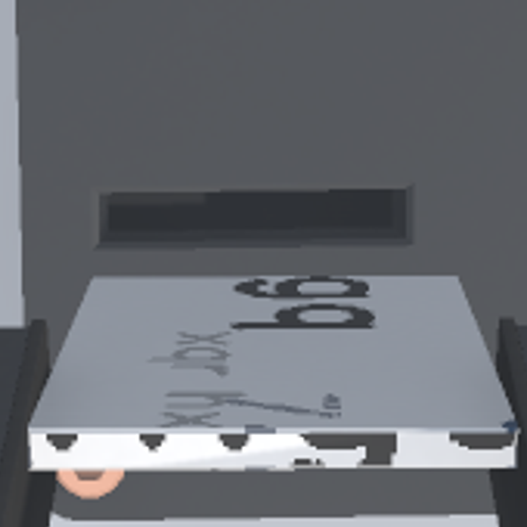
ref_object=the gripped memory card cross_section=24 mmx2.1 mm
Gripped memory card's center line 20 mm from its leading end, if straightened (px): (285, 331)
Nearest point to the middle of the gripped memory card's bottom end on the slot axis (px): (262, 252)
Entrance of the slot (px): (252, 216)
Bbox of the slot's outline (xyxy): [97, 189, 406, 243]
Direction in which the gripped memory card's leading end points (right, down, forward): [0.02, -0.22, 0.98]
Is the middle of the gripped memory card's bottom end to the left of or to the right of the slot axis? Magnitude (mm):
1 mm right
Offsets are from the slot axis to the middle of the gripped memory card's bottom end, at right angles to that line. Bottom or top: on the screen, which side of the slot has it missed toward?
bottom
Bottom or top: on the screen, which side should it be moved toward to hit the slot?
top
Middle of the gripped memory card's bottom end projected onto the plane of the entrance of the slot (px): (262, 246)
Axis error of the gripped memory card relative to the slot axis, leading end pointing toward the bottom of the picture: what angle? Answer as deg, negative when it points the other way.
-8
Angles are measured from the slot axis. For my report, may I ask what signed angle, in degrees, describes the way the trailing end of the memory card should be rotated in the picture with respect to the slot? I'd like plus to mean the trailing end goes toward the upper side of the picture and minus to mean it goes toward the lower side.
+8°
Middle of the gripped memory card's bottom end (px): (274, 291)
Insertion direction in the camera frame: [-0.01, -0.08, 1.00]
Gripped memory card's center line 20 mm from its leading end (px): (273, 378)
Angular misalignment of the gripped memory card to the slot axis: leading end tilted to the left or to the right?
Right
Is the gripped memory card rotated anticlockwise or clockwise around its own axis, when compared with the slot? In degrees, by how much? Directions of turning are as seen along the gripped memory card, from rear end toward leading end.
0 deg
